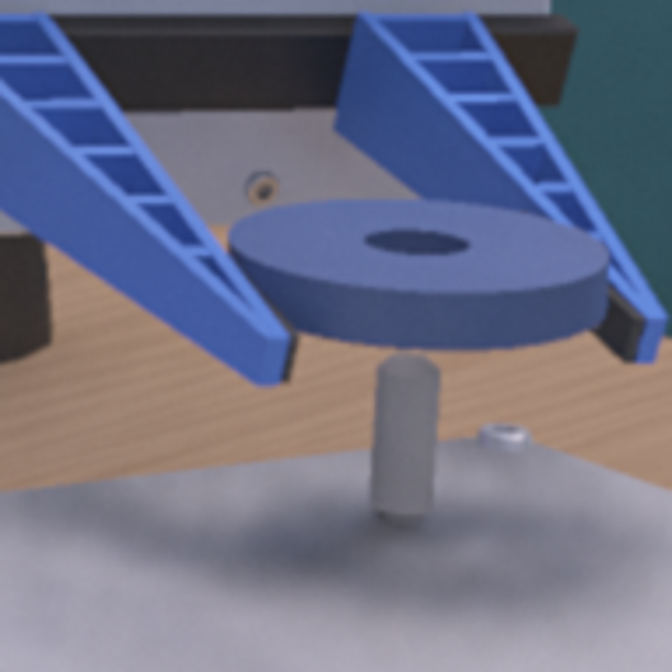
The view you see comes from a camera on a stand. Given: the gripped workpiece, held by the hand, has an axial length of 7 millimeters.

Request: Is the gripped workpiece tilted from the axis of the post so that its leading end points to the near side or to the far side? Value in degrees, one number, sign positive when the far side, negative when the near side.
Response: 4
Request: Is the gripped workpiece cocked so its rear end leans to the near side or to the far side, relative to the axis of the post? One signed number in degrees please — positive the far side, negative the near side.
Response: -4
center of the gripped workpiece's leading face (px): (414, 298)
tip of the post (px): (409, 356)
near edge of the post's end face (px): (409, 360)
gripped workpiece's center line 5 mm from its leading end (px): (416, 255)
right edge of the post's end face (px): (428, 357)
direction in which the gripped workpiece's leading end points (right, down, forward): [-0.02, 0.98, 0.19]
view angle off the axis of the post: 78°
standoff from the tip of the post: 6 mm
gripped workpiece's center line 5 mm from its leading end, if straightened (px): (416, 255)
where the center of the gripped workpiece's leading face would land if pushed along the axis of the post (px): (410, 353)
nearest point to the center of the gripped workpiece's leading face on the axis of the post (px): (413, 301)
